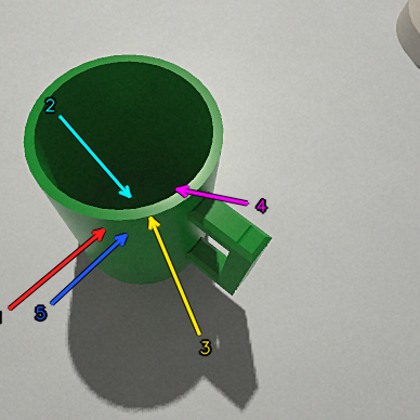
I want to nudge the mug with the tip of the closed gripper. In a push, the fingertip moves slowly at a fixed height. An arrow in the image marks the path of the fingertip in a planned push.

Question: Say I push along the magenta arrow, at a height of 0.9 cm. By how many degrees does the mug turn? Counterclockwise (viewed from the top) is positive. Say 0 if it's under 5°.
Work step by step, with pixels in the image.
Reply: The push goes from [246, 203] to [177, 189].
In the image, it goes mostly left.
The center of mass is at [147, 199]. Projected to the push's height, it's at [151, 222].
The push's line passes above the center of mass.
Pushing left, above the center of mass, turns it counterclockwise.
Answer: 37
